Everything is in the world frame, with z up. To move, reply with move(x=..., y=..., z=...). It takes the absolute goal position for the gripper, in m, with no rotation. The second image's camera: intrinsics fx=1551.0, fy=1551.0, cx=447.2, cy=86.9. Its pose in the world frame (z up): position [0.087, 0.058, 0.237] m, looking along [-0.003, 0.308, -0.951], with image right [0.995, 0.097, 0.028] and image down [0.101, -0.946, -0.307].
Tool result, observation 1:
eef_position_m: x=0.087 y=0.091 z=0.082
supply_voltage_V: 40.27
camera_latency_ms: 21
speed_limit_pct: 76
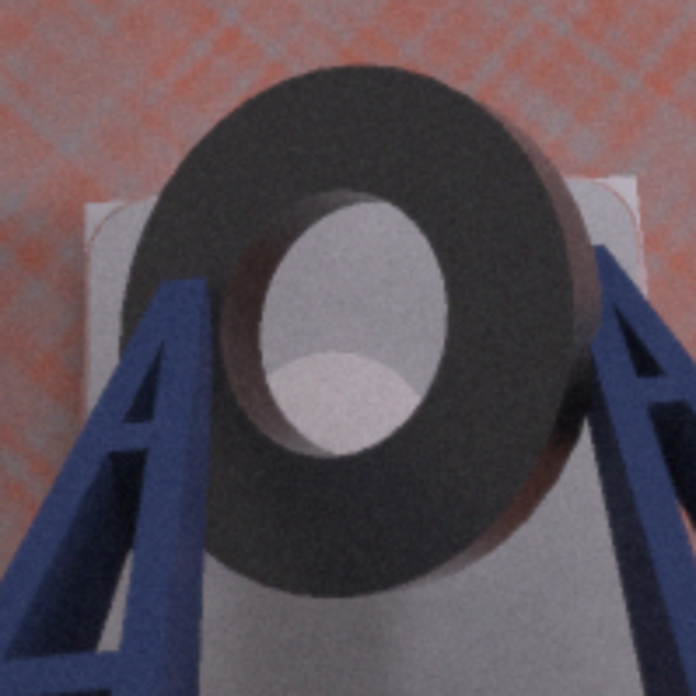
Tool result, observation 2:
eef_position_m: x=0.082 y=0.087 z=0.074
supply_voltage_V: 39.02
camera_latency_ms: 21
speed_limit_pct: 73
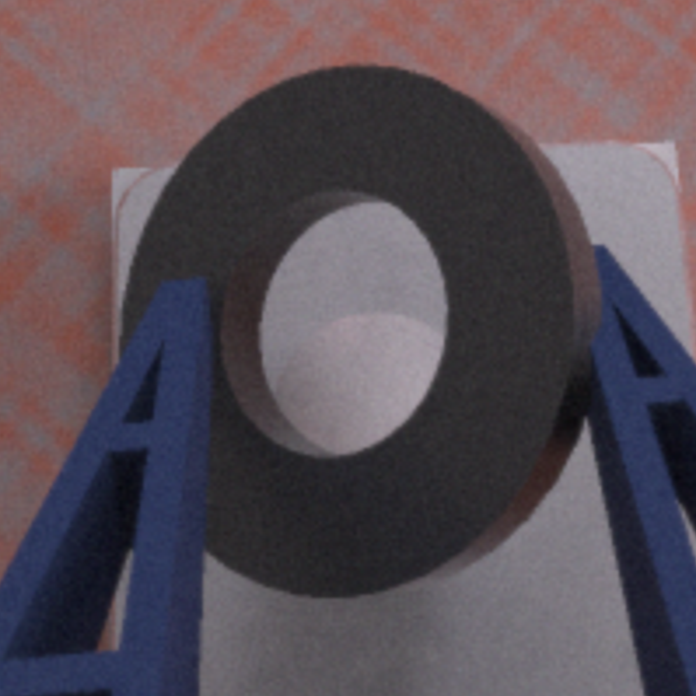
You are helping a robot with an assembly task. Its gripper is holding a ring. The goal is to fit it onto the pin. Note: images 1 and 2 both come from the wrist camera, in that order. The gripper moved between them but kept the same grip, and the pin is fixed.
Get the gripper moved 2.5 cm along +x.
move(x=0.107, y=0.087, z=0.074)
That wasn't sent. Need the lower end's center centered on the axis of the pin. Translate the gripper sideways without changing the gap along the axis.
move(x=0.083, y=0.080, z=0.074)
